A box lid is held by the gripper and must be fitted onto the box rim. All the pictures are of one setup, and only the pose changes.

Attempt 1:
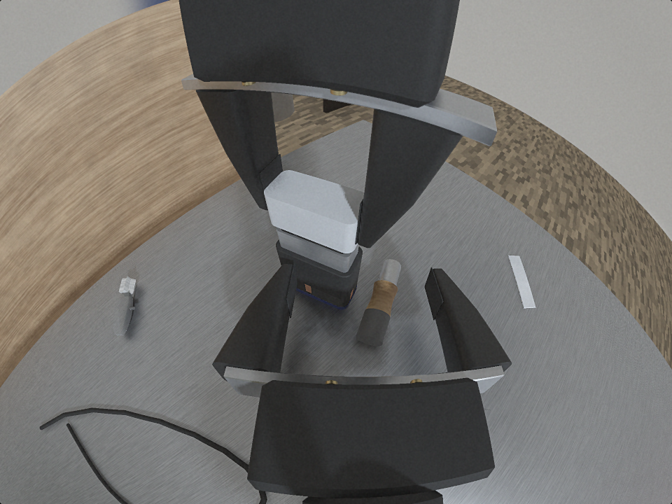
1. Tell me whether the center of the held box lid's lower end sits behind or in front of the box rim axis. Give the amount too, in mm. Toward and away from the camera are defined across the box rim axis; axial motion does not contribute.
0.0 mm
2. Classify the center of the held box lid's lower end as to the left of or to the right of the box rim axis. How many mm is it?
0.0 mm
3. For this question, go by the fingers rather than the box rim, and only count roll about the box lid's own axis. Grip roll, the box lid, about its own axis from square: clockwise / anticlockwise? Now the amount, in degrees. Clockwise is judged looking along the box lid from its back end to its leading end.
0°
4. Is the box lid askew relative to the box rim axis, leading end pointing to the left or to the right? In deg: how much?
0°
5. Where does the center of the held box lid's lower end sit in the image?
(317, 224)

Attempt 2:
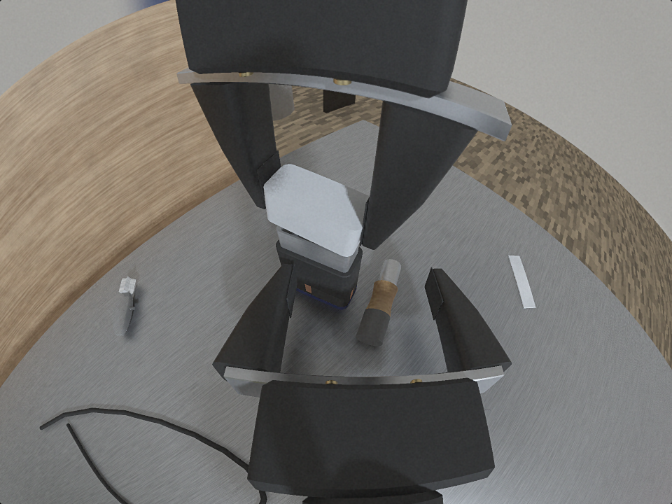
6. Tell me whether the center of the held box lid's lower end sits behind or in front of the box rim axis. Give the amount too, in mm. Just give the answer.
3.1 mm in front
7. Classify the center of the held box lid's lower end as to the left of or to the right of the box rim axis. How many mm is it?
0.7 mm left
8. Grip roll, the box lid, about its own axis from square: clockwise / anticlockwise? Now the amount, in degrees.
0°
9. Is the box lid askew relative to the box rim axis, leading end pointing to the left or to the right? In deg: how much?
6° left
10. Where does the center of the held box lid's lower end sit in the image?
(315, 222)

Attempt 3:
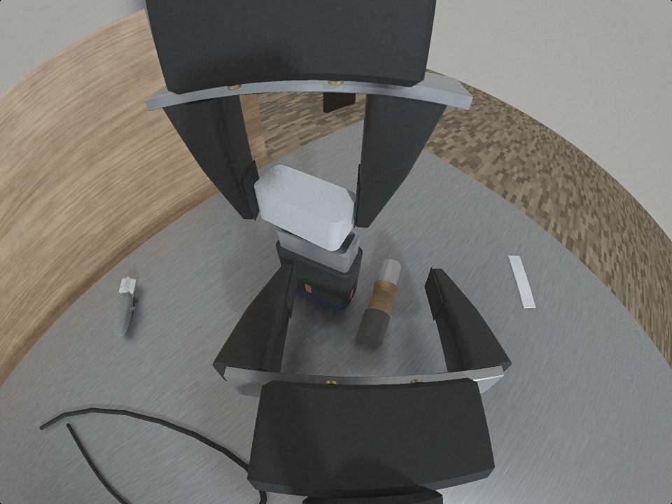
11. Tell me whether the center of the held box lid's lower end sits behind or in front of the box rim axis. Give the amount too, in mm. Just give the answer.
3.5 mm behind
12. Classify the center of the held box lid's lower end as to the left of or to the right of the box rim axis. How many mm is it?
6.4 mm left
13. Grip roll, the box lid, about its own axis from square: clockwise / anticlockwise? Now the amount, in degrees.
22° clockwise
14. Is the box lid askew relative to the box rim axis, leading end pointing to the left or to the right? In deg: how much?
2° left
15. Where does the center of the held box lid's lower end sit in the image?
(305, 219)

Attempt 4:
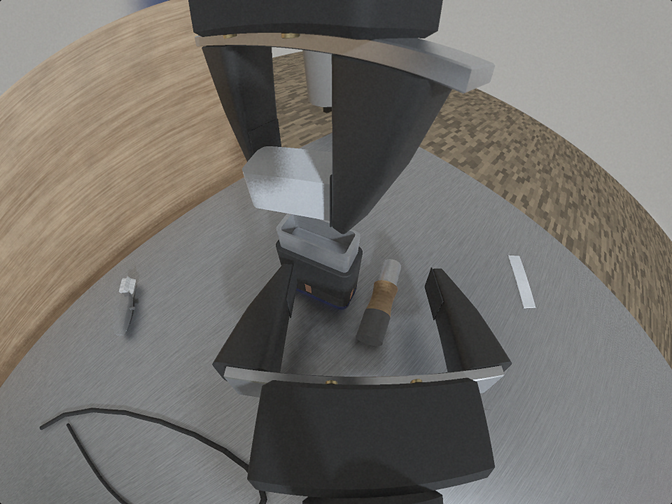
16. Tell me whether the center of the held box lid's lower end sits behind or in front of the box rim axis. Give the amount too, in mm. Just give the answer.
2.2 mm behind
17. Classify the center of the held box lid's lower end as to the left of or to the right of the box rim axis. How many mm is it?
6.0 mm left
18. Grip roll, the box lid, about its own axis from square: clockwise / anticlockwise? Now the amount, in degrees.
27° anticlockwise
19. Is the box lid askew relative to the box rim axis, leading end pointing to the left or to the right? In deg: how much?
2° right
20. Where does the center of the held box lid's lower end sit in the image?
(303, 199)

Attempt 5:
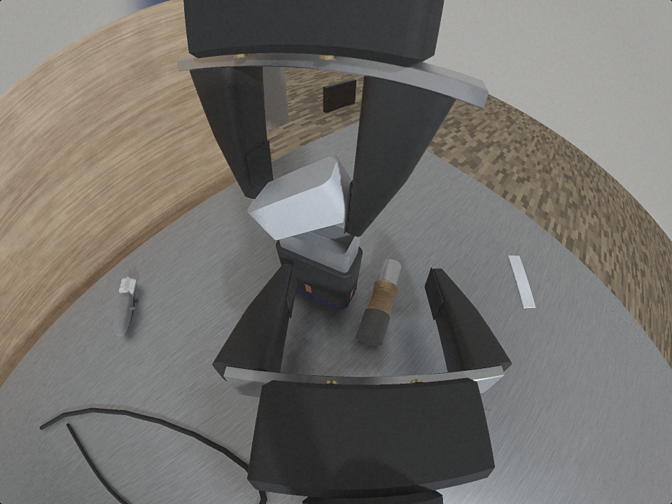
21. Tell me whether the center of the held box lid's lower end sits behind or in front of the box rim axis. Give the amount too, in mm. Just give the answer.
1.9 mm in front
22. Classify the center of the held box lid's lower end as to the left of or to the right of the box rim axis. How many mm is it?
1.4 mm left
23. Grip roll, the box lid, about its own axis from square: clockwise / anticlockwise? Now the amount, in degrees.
17° anticlockwise
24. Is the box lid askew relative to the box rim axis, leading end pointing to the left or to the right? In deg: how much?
29° right
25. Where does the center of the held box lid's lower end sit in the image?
(313, 215)

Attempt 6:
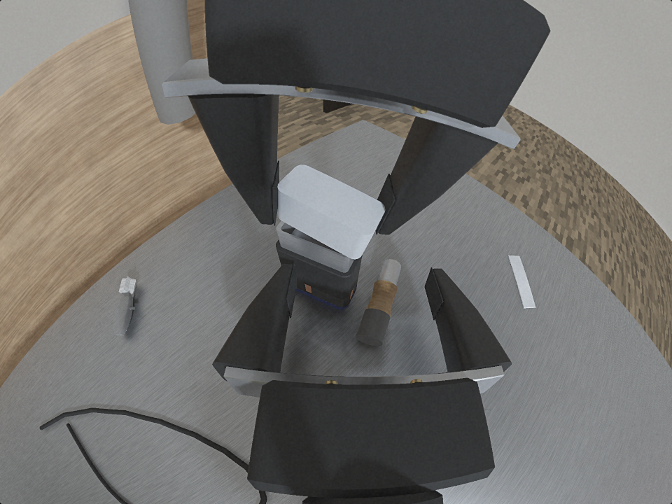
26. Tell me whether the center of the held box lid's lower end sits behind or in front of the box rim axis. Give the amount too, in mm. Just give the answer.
2.0 mm in front
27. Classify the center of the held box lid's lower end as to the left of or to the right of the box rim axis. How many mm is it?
4.5 mm right
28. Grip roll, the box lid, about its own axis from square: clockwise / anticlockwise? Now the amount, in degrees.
29° clockwise
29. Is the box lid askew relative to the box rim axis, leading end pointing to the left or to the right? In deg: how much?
8° left
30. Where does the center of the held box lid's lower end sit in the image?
(325, 224)

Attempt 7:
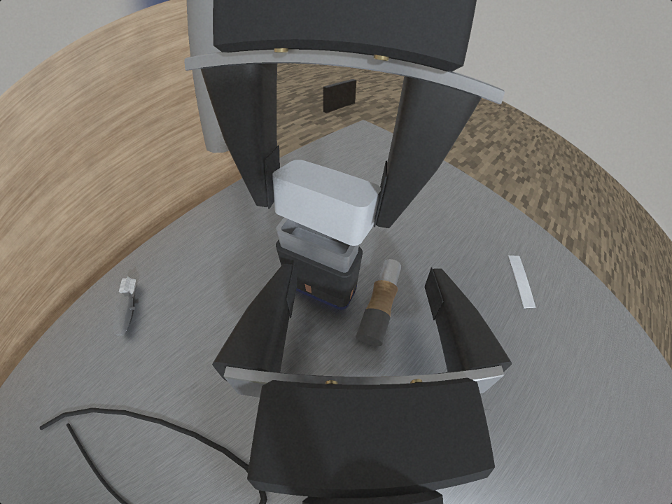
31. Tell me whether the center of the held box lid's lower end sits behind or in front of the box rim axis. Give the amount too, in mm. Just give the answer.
2.0 mm in front
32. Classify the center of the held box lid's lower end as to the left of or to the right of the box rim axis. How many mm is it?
3.3 mm right
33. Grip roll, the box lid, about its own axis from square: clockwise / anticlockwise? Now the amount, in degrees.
18° clockwise
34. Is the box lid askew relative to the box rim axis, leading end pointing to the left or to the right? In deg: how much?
5° left
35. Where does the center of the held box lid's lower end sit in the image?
(322, 217)

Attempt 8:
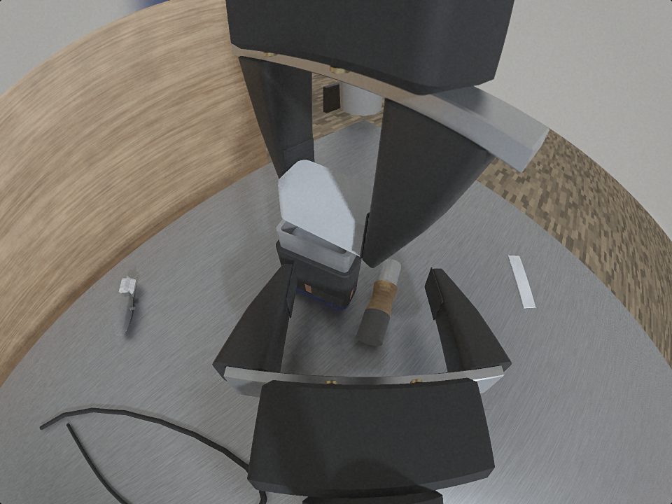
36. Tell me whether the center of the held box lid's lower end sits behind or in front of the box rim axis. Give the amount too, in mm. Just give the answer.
7.0 mm in front
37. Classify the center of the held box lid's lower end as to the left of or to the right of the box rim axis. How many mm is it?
7.7 mm right
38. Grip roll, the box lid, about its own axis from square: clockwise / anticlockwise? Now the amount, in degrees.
22° anticlockwise
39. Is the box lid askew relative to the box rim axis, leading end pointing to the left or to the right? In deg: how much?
4° left
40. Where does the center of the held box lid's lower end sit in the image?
(331, 221)
